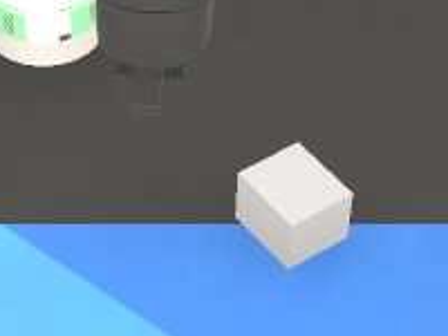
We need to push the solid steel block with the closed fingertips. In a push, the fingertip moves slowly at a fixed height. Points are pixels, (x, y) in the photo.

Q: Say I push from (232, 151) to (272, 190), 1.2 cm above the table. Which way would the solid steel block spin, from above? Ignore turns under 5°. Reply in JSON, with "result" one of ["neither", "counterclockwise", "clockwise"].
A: {"result": "neither"}
